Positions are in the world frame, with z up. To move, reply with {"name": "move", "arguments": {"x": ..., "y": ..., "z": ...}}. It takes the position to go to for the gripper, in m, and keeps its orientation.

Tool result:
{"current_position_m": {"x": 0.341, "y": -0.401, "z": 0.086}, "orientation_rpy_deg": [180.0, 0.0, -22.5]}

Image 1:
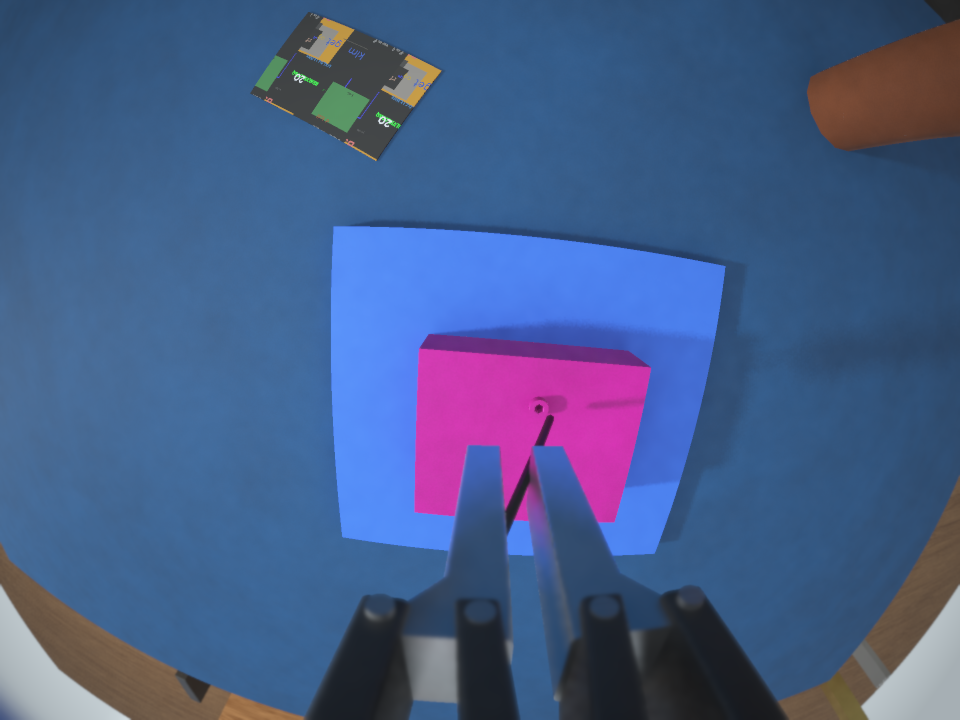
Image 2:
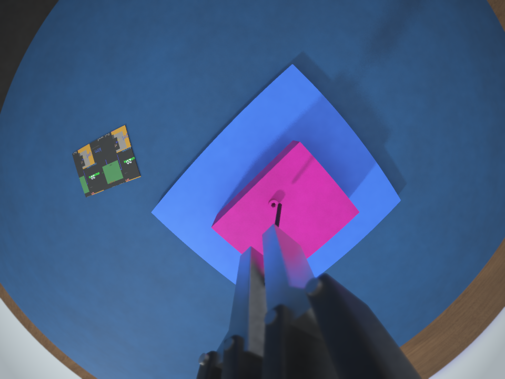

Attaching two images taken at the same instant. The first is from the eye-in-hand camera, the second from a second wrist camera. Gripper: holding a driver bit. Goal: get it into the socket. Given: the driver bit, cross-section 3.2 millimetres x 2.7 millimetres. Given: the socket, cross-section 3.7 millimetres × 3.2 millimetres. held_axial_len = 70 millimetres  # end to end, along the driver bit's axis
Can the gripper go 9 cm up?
{"name": "move", "arguments": {"x": 0.341, "y": -0.401, "z": 0.176}}
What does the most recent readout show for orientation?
[180.0, 0.0, -22.5]
